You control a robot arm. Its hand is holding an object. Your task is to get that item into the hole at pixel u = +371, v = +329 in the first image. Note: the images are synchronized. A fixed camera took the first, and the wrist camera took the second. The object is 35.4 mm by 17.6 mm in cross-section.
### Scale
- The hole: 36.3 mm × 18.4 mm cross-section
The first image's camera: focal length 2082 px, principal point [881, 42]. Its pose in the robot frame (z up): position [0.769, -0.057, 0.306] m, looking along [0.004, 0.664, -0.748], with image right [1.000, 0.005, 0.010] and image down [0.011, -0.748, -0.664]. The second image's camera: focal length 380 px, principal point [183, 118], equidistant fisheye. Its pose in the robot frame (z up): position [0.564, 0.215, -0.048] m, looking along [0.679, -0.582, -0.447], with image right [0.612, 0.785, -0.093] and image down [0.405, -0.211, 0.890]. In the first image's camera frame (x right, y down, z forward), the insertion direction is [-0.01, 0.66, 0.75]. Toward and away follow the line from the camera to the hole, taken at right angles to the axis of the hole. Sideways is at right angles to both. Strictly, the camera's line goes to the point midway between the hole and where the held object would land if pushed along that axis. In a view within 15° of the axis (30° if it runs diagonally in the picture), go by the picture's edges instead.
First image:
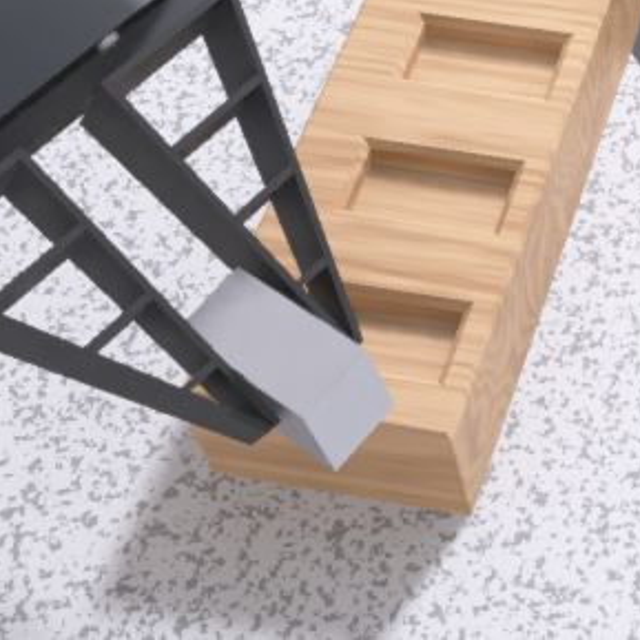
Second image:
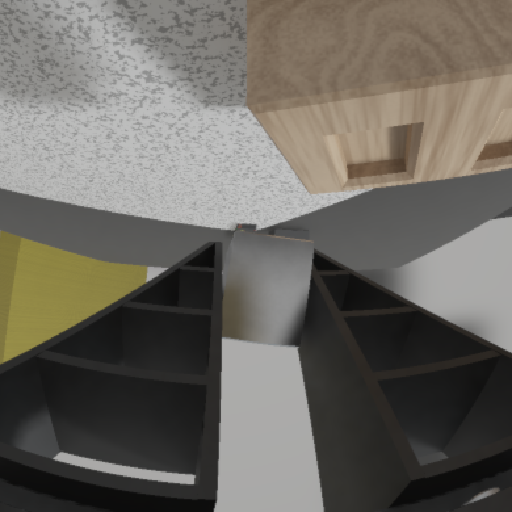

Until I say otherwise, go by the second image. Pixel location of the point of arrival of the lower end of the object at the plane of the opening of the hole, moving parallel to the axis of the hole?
[265, 173]
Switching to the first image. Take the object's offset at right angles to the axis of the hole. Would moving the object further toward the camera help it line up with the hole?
No
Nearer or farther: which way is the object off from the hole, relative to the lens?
Nearer
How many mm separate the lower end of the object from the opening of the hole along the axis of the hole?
20.4 mm
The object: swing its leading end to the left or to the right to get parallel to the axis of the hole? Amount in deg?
left, 6 degrees
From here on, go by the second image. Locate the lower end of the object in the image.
[263, 247]
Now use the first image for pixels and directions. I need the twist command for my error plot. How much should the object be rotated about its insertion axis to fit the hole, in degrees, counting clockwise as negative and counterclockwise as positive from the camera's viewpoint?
25°
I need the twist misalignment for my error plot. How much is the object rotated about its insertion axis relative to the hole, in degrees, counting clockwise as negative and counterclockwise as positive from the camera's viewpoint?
-25°
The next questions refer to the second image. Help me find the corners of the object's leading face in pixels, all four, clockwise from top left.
[235, 229], [314, 240], [283, 260], [226, 251]
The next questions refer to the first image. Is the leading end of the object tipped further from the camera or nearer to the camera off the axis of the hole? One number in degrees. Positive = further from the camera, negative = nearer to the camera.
2
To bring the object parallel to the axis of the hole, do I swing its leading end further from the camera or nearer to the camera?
nearer
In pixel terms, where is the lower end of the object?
[303, 395]
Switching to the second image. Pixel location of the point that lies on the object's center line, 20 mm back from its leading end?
[251, 323]
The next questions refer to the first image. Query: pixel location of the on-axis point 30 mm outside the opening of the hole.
[346, 249]
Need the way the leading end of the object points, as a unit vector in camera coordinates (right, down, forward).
[0.06, 0.60, 0.80]
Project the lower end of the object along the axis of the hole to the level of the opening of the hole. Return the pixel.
[322, 447]
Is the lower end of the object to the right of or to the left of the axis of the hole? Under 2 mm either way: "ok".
left
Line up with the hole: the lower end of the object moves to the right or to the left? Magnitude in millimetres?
right, 17.3 mm
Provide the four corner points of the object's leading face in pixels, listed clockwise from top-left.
[272, 322], [396, 405], [336, 472], [212, 385]
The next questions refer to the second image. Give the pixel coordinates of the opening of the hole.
[376, 161]
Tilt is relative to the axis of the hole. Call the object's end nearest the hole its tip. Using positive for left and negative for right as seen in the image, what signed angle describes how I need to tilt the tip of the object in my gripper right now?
6°
